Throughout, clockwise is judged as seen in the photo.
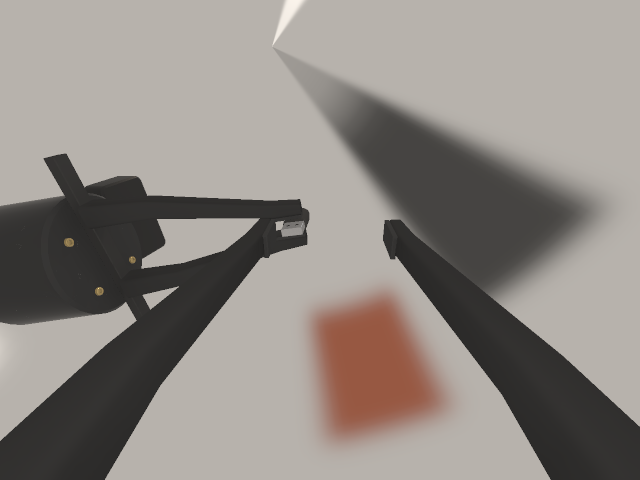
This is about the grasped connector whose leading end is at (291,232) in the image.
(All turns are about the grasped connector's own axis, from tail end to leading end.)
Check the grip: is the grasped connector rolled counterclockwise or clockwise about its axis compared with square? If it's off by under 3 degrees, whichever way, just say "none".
none

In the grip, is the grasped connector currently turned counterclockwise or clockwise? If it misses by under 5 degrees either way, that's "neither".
neither
